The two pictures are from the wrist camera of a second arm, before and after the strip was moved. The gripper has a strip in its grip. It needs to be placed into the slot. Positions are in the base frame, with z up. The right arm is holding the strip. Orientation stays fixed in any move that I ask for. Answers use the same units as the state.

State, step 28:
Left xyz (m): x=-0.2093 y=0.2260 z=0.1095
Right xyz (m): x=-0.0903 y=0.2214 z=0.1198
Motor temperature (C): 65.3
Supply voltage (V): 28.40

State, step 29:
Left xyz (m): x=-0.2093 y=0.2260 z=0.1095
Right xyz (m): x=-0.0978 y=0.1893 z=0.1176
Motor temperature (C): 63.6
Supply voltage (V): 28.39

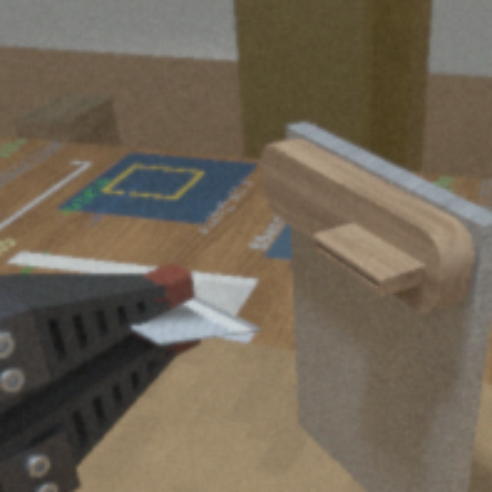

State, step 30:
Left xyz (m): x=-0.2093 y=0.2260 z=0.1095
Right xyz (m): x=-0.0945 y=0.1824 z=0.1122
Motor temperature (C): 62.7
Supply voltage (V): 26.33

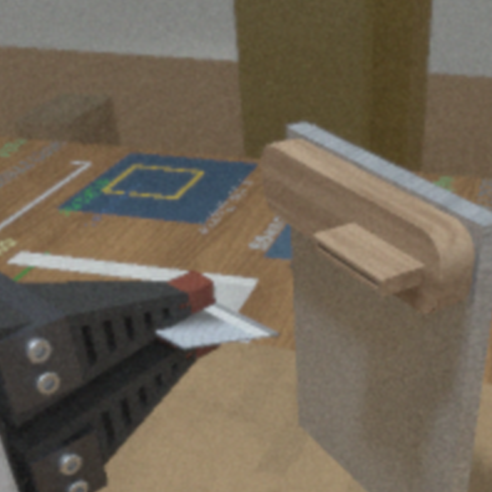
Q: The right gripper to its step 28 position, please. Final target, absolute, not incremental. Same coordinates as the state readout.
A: x=-0.0903 y=0.2214 z=0.1198
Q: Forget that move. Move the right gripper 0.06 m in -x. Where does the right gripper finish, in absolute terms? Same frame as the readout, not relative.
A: x=-0.1545 y=0.1824 z=0.1122
